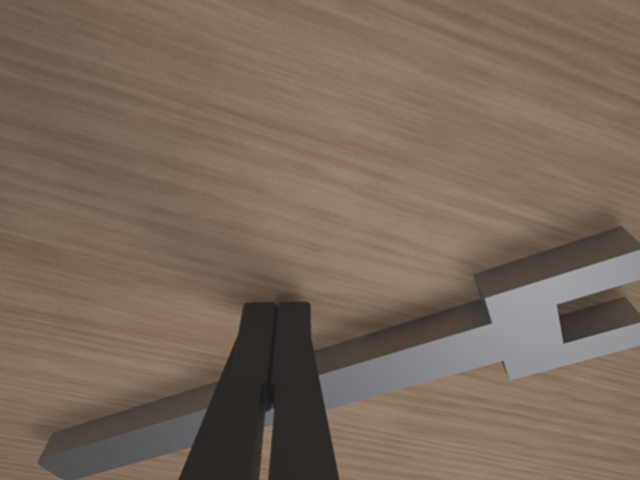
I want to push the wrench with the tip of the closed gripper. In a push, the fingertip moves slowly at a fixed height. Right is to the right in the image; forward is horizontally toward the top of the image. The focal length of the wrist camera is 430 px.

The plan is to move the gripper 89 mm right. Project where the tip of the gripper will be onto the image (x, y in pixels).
[608, 312]

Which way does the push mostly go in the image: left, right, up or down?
right

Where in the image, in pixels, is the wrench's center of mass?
[326, 378]

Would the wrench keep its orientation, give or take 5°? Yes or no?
No
